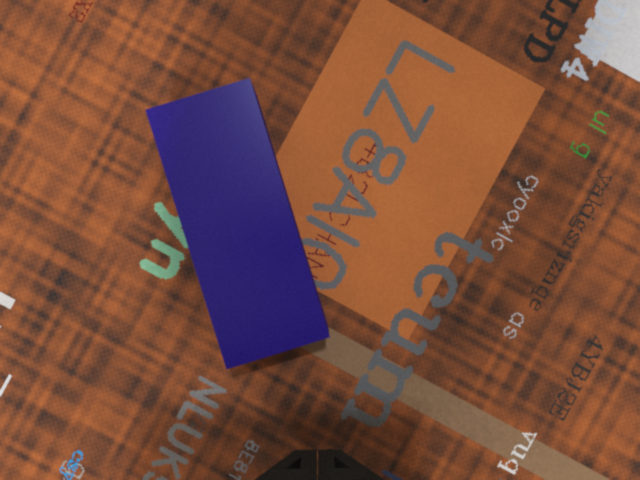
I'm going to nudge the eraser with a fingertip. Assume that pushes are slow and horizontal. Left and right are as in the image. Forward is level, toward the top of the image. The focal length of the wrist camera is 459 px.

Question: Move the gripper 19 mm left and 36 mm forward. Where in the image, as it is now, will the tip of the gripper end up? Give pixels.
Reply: (228, 303)

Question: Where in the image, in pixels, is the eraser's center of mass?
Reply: (242, 224)

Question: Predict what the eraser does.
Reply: It slides, and turns clockwise by about 15° (seen from above).
